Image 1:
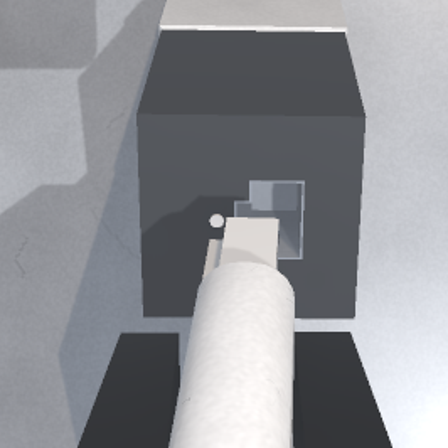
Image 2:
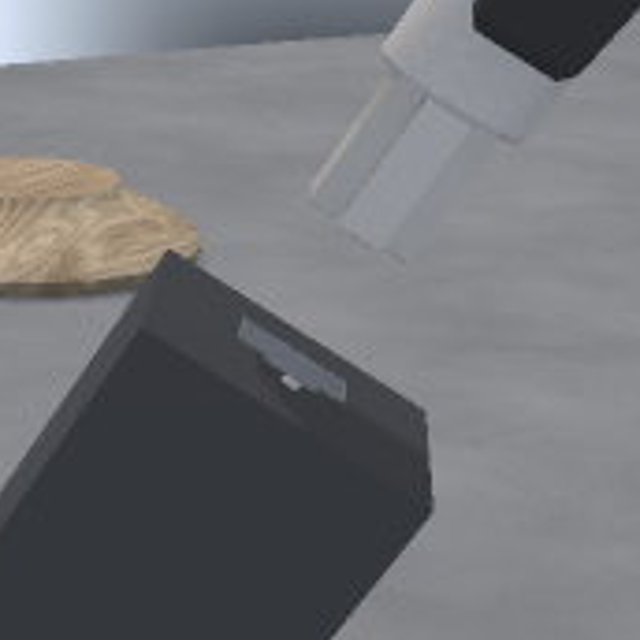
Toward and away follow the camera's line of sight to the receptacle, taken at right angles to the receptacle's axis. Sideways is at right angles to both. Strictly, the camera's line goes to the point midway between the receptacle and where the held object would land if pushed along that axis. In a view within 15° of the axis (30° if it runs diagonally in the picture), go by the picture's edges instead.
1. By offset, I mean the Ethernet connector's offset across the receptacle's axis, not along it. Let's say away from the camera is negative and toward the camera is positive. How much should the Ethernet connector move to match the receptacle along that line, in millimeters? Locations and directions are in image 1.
-3.3 mm
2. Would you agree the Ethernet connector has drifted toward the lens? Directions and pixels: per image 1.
Yes
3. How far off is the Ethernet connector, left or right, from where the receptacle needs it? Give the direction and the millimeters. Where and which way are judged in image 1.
3.3 mm left
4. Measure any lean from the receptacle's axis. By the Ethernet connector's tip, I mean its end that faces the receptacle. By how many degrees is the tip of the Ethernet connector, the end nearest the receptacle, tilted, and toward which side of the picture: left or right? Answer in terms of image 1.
2° to the right
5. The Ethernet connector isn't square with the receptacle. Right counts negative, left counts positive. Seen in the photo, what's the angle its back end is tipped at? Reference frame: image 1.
2°
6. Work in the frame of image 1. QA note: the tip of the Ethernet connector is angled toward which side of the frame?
Right
